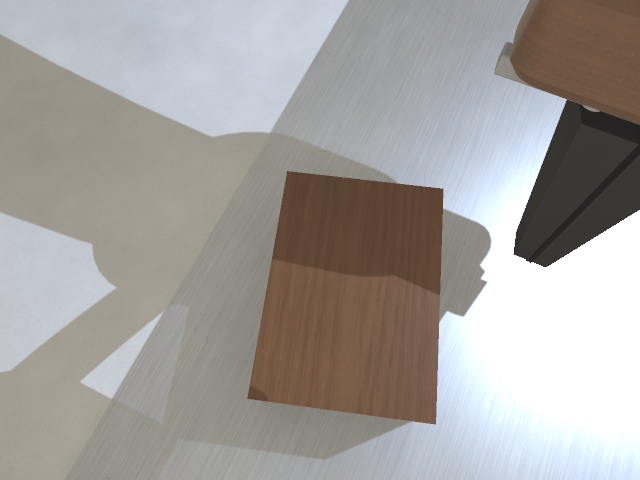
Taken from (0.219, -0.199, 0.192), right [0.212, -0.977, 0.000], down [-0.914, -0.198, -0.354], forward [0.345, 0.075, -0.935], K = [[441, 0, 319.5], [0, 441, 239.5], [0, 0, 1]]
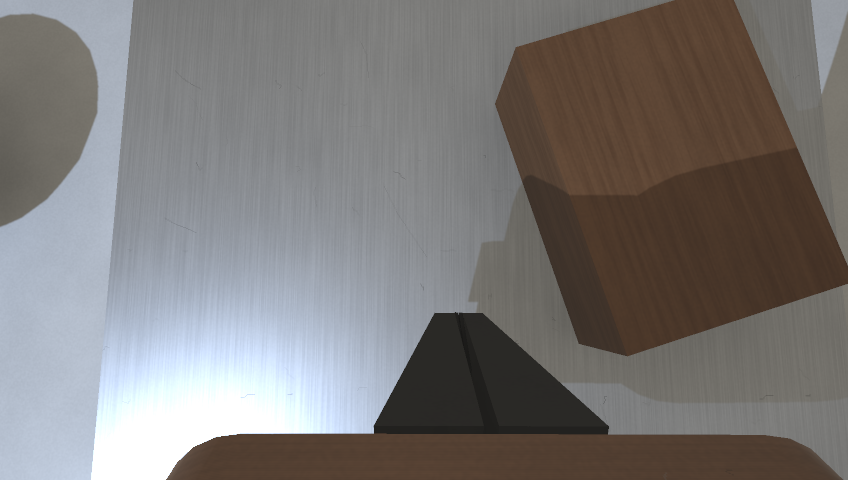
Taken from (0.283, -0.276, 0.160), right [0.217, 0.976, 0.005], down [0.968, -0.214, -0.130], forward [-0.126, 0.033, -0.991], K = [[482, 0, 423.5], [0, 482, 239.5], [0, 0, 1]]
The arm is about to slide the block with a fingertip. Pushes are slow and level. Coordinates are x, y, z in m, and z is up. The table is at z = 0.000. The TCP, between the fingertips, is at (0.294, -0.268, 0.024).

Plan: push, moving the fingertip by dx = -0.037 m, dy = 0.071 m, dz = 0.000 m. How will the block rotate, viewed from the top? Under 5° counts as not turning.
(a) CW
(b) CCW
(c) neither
c
